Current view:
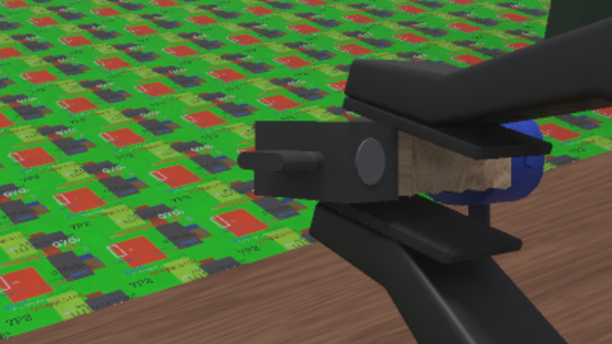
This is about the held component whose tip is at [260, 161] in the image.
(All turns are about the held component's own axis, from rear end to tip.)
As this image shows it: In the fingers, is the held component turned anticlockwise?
Yes
